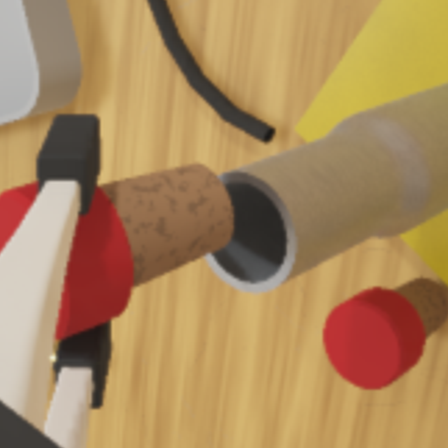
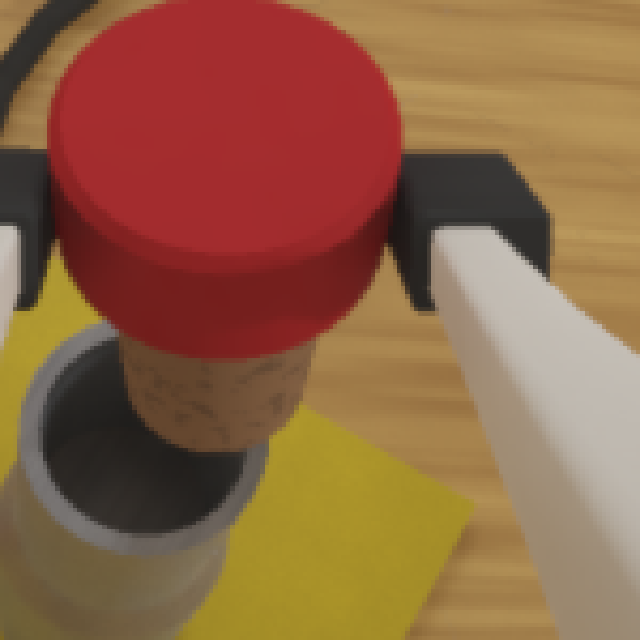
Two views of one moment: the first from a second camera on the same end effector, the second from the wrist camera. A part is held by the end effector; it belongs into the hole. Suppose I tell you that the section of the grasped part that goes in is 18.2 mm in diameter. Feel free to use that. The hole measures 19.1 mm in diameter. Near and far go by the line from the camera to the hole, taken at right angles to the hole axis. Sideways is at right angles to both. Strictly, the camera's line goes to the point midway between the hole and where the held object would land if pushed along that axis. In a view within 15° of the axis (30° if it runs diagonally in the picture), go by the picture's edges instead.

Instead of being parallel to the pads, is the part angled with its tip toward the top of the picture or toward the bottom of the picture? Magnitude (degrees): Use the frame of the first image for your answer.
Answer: 0°
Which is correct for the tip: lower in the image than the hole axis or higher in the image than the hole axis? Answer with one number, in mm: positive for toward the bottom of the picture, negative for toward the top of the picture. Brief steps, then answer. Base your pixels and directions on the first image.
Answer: Tip at [205, 206], hole at [243, 233]
Gap along the axis ≈ 6.6 mm
Pushed straight in, it lands at [228, 197]
Its miss has a component of 38.6 px toward the top of the picture
Scale that way ≈ 5.52 px/mm
Offset = 38.6 / 5.52 = 7.0 mm
Answer: -7.0
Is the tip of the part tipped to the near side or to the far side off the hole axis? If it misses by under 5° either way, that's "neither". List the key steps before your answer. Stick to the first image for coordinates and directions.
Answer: Tip at [205, 206]
20 mm back along its center line: [110, 238]
If it were straight, that would be at [129, 236]
The difference has a component of 20.9 px to the far side
At about 4.14 px/mm, that's 20.9 / 4.14 = 5.0 mm
Its rear end leans asin(5.0 / 20) = 14° that way, so its tip points to the near side
Answer: near side
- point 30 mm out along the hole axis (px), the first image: [132, 281]
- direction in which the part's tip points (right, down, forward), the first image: [0.78, -0.27, 0.57]
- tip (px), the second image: [215, 374]
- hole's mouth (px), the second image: [144, 433]
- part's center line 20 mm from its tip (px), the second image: [220, 248]
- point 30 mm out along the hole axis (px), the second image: [177, 338]
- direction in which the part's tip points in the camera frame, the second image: [0.00, 0.69, 0.72]
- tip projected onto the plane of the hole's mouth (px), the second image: [207, 393]
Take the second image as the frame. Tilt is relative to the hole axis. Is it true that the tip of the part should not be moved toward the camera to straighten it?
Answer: Yes
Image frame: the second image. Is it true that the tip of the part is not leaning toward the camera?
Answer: No
